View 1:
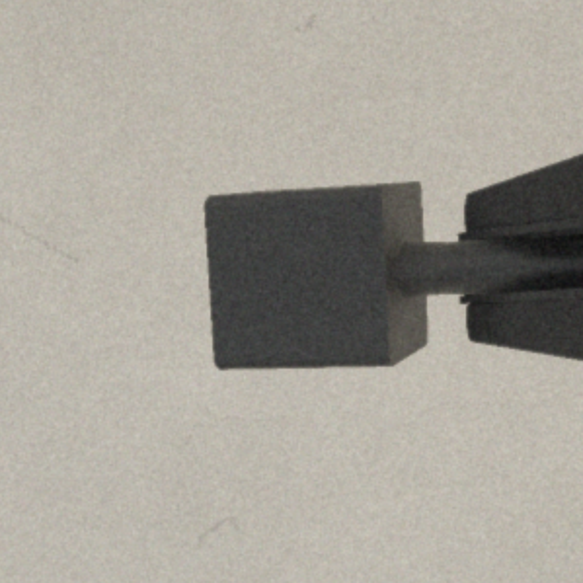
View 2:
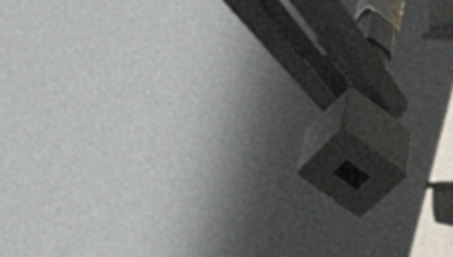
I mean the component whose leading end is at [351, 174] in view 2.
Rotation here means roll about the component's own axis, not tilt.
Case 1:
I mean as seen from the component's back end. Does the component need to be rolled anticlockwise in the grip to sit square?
No
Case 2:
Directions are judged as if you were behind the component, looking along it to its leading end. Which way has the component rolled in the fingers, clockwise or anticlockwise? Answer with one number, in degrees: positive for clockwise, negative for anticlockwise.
-6
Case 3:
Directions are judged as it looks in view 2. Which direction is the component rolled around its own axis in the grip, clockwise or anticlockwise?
Clockwise
